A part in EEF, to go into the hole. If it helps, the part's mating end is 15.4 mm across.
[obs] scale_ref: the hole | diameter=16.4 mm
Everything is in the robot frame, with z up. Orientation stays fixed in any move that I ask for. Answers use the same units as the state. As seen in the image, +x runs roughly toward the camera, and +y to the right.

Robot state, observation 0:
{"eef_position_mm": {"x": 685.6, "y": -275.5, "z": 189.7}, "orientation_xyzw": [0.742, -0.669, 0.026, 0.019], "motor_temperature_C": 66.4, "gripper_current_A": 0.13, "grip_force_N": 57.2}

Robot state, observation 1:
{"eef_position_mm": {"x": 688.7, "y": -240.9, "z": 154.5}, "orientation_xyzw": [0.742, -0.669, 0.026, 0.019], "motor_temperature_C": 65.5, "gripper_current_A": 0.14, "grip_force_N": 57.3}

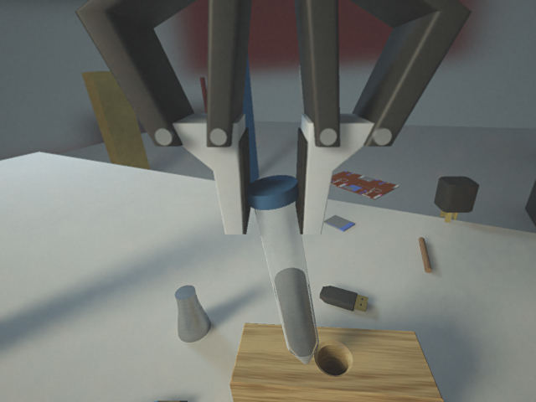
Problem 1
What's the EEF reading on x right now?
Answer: 688.7 mm
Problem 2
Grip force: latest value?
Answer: 57.3 N
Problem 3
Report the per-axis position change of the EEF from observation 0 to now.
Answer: {"x": 3.1, "y": 34.6, "z": -35.2}
